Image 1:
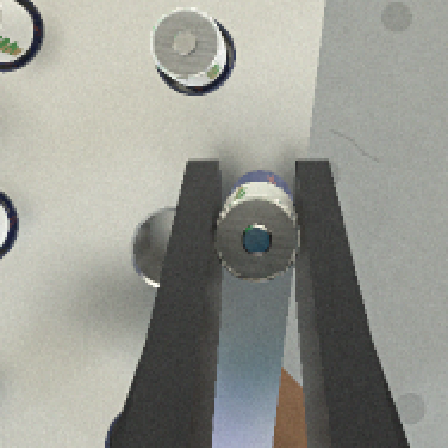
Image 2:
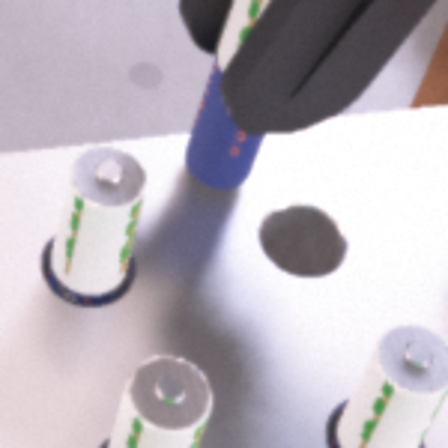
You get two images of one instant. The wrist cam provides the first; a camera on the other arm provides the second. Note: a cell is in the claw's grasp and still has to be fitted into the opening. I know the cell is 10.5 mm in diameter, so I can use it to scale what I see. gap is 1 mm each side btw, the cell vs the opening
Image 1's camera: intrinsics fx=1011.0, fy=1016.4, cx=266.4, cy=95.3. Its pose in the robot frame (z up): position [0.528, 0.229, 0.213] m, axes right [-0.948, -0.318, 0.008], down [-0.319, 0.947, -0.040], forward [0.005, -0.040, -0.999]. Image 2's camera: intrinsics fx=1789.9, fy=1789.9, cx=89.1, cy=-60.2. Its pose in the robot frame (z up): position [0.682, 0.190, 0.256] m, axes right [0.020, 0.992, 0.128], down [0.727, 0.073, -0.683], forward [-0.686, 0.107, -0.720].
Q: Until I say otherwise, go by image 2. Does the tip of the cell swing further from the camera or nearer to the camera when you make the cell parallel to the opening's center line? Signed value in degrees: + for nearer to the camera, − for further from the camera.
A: -0.7
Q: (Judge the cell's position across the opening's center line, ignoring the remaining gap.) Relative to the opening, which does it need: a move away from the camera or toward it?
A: toward
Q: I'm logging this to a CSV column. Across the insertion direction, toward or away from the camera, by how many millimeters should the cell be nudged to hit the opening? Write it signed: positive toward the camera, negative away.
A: 6.8
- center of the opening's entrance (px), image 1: (170, 248)
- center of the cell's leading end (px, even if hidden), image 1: (260, 202)
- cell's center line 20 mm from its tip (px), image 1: (259, 216)
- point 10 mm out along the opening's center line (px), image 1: (165, 255)
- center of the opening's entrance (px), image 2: (303, 239)
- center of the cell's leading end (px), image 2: (218, 161)
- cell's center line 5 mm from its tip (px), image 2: (225, 141)
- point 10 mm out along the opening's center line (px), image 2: (318, 199)
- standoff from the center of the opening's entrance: 1.8 mm
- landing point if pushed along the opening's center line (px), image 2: (216, 168)
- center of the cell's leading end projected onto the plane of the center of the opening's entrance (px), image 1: (260, 201)
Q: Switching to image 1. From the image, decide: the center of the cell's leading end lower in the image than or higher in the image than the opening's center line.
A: higher
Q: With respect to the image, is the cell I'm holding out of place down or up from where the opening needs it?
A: up
